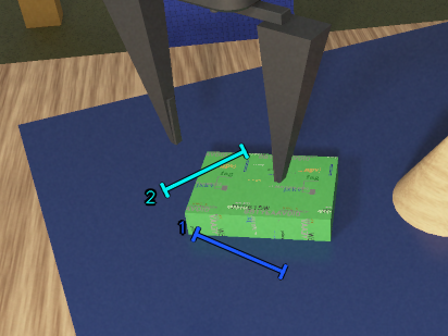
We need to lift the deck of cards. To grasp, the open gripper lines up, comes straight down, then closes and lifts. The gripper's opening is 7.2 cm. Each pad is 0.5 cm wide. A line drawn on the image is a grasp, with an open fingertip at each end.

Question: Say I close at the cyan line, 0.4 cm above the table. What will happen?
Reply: It slips out as the fingers close.
